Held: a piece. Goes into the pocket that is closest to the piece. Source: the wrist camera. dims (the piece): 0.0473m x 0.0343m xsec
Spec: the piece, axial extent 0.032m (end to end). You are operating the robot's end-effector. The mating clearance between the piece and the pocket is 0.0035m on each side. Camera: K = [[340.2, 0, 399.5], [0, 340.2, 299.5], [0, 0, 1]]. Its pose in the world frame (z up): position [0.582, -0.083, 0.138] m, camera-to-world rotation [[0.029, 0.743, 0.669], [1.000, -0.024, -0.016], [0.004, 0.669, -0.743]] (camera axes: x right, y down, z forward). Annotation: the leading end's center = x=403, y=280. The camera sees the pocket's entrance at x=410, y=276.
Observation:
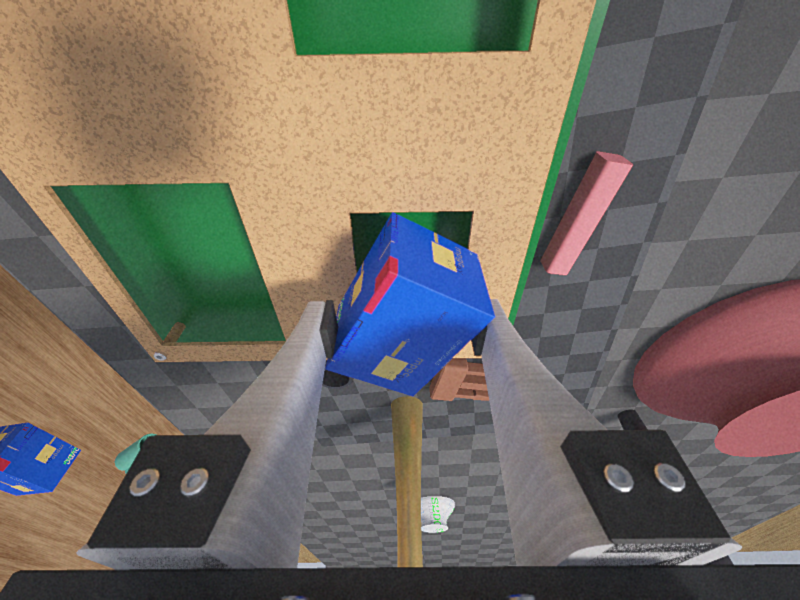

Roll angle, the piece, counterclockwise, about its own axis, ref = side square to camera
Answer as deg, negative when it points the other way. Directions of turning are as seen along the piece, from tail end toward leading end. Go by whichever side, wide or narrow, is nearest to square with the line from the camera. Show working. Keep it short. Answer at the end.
Across its leading end, its midline runs from x=362, y=263 to x=441, y=297
Square to the camera, that would run from x=358, y=281 to x=448, y=280
So it's rolled about 29° clockwise
=> -29

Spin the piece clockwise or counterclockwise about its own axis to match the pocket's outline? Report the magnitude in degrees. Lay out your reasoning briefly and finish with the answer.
Across its leading end, its midline runs from x=362, y=263 to x=441, y=297
Matched to the pocket, that would run from x=358, y=281 to x=448, y=280
So it's rolled about 29° clockwise
=> 29 degrees counterclockwise

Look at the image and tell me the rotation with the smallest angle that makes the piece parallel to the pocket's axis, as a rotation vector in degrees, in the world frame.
[-1, 0, 0]

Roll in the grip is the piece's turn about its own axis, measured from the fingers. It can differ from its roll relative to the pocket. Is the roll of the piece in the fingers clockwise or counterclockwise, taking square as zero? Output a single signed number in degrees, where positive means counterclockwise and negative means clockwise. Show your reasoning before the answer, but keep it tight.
Across its leading end, its midline runs from x=362, y=263 to x=441, y=297
Square in the fingers, that would run from x=358, y=281 to x=448, y=280
So it's rolled about 29° clockwise
=> -29

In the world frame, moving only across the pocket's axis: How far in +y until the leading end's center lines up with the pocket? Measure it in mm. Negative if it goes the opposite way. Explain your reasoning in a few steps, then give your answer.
Move right ≈ 2.9 mm, along [-0.01, 1.00, 0.00]
Move away from the camera ≈ -1.1 mm, along [1.00, 0.01, 0.00]
y: 2.9 × 1.0 + -1.1 × 0.01 = 2.9 mm
=> 2.9

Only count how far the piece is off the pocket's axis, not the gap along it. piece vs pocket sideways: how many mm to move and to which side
2.9 mm, right

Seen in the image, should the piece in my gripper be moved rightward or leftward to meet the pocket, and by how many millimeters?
Rightward, 2.9 mm

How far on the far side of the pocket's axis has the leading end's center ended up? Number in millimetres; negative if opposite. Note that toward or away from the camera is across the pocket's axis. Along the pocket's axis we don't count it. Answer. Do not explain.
1.1

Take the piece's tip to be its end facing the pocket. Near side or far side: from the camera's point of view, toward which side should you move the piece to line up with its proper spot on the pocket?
Near side

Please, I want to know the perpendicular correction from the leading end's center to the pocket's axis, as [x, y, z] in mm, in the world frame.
[-1.1, 2.8, 0.0]

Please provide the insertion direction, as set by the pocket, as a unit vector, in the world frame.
[0.00, 0.00, -1.00]

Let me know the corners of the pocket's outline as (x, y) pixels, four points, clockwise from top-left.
x=348, y=212, x=474, y=210, x=458, y=325, x=363, y=326

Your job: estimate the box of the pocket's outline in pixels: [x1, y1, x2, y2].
[348, 210, 474, 326]

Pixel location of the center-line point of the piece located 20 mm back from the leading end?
x=403, y=318

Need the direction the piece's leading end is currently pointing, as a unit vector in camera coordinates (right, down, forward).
[0.01, -0.67, 0.74]

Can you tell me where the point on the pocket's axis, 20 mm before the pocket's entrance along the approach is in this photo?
x=412, y=313

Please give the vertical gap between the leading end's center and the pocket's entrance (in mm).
0.9

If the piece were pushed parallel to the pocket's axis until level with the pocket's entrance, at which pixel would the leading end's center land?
x=403, y=279

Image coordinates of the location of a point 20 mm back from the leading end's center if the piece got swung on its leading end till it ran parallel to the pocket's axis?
x=404, y=318
